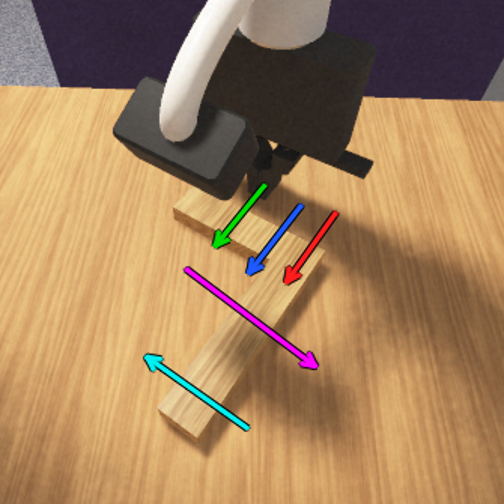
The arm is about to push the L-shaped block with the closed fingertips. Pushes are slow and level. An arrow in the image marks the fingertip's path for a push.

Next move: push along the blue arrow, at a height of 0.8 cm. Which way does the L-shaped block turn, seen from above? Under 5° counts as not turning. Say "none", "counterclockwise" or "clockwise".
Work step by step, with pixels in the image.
The push goes from (300, 206) to (249, 272).
In the image, it goes mostly down.
The center of mass is at (241, 286).
The push's line passes through the center of mass.
Pushing down, through the center of mass, slides it with almost no turn.
Answer: none
